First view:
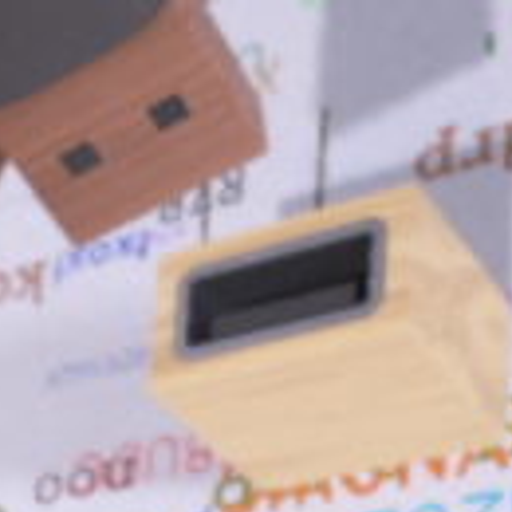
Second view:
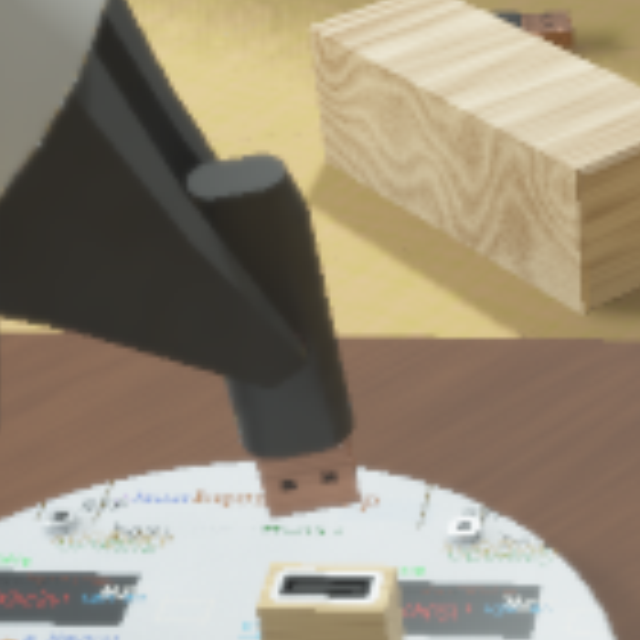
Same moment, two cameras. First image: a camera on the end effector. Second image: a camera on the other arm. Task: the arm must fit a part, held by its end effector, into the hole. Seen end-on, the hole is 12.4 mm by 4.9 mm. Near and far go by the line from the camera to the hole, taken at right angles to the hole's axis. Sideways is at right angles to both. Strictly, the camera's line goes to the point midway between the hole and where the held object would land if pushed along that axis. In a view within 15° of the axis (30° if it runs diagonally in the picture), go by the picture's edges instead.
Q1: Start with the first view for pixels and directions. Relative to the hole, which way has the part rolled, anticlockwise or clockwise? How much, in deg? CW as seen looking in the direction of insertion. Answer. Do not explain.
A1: 15° anticlockwise
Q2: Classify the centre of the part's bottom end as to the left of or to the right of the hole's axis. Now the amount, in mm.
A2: 0 mm
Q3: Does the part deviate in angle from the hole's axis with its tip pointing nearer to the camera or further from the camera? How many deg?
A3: 8° nearer
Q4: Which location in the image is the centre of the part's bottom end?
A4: [167, 177]
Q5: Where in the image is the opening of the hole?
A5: [276, 291]
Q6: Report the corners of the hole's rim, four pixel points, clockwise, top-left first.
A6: [189, 280], [374, 229], [370, 304], [184, 350]
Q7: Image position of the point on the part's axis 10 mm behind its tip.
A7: [83, 50]
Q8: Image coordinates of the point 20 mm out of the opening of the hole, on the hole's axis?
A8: [113, 121]
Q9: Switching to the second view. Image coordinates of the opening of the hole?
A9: [326, 586]
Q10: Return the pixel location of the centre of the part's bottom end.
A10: [314, 500]
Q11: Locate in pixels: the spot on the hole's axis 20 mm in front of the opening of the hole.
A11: [309, 462]
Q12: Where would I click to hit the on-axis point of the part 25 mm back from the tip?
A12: [279, 357]
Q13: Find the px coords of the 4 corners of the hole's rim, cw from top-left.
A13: [284, 574], [375, 576], [369, 599], [277, 596]
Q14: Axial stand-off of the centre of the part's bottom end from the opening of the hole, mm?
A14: 14 mm
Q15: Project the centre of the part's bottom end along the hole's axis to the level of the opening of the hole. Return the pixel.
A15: [326, 586]
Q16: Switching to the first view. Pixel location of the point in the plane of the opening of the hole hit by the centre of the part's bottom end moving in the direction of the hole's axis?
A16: [277, 292]
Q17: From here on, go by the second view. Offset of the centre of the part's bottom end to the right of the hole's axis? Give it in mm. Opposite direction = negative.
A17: 0
